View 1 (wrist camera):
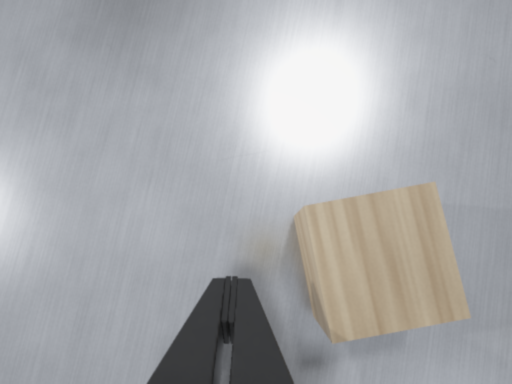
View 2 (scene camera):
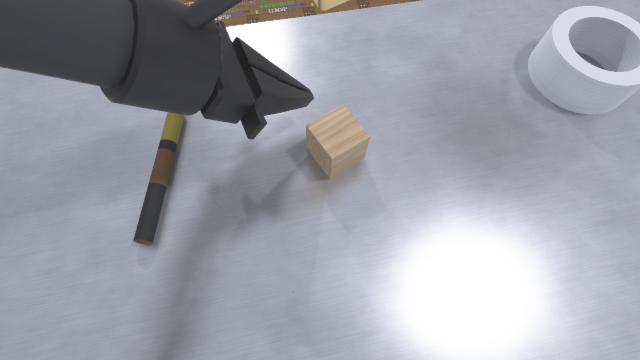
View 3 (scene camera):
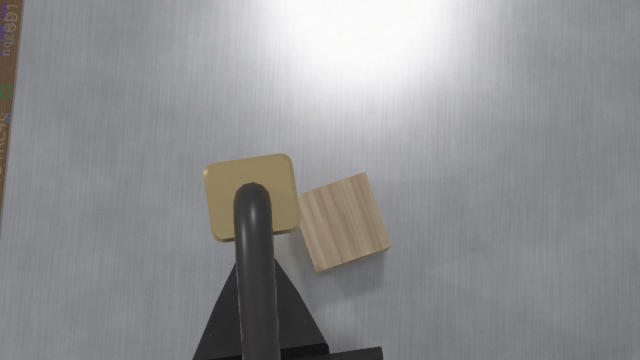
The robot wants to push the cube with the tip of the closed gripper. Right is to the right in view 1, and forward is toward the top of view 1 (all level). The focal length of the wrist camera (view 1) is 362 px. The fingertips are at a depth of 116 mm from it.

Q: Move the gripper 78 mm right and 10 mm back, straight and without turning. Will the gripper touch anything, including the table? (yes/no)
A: yes

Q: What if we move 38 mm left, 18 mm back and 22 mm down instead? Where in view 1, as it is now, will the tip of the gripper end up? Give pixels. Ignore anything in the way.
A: [135, 330]

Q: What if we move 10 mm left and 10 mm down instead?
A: [205, 284]
